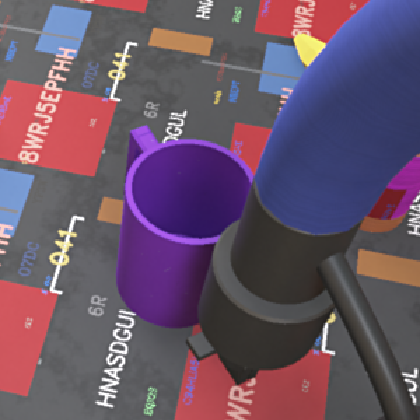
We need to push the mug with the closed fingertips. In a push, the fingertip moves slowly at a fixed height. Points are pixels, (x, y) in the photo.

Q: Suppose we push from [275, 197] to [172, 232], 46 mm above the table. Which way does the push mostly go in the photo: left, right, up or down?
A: left

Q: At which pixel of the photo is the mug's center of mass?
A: [175, 236]

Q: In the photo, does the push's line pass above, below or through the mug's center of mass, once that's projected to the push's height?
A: Through it

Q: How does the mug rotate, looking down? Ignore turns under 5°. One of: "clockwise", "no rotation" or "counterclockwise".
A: no rotation
